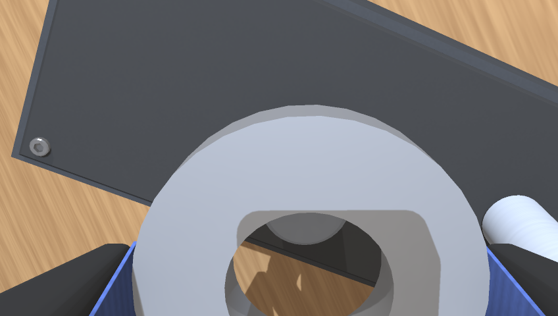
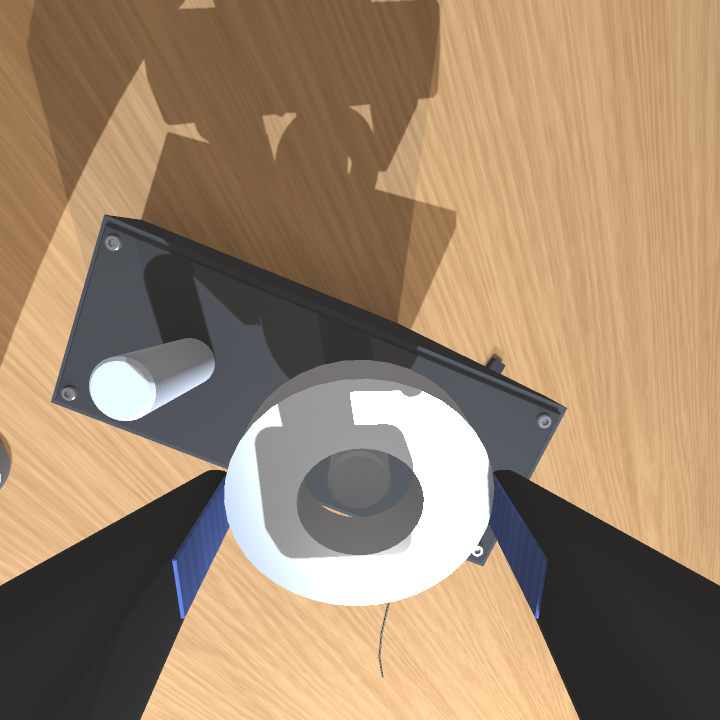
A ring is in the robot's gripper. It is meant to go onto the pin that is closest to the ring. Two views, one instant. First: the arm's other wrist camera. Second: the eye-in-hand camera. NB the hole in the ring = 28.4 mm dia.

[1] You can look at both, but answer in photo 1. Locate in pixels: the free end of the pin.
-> [305, 208]
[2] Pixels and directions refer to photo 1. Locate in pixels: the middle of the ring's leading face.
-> [307, 260]
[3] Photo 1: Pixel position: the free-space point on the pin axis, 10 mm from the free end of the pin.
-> [308, 233]
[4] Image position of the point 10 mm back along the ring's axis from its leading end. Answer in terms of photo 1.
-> [308, 285]
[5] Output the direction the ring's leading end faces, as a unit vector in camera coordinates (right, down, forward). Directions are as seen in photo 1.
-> [0.03, -0.24, 0.97]
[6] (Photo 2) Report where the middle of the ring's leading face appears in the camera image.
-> [359, 471]
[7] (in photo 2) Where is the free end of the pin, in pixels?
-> [359, 482]
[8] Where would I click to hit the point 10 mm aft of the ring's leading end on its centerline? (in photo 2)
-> [360, 496]
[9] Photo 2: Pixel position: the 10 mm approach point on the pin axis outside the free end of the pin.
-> [359, 502]
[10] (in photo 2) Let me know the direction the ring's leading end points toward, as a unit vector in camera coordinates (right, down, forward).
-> [-0.03, -0.30, 0.95]
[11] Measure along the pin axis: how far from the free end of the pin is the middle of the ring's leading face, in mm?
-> 7.5 mm
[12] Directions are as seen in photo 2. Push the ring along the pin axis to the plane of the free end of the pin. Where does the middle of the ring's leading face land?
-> [359, 458]
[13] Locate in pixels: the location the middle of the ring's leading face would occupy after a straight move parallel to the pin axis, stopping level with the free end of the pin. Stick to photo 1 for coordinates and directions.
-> [305, 240]
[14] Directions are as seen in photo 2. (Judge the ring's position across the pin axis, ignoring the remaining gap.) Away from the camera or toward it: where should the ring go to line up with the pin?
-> Away from it
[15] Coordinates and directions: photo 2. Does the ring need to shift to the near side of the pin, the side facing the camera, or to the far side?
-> far
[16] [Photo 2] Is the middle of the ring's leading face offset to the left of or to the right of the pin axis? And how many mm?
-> 0.1 mm left
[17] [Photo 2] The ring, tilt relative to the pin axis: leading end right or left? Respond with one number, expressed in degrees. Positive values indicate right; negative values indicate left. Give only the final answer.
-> -1.7
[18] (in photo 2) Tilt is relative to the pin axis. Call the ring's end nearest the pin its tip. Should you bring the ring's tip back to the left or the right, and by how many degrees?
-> The right, 1.7°
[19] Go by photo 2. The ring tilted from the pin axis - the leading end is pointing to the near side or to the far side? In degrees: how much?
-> 7.8 degrees to the near side
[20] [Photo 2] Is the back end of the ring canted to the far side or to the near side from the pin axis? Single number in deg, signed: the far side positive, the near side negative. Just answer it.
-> 7.8
